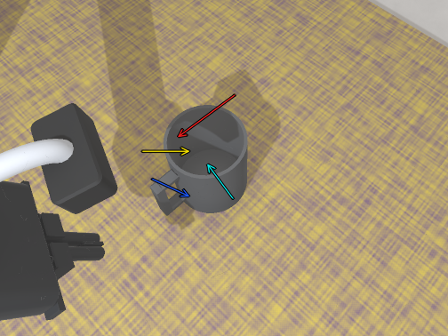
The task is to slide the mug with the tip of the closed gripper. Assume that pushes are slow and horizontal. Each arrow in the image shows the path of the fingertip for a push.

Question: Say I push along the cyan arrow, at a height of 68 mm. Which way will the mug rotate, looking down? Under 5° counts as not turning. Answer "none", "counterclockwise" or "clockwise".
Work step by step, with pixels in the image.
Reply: The push goes from (232, 198) to (207, 164).
In the image, it goes mostly up.
The center of mass is at (205, 167). Projected to the push's height, it's at (203, 156).
The push's line passes through the center of mass.
Pushing up, through the center of mass, slides it with almost no turn.
Answer: none
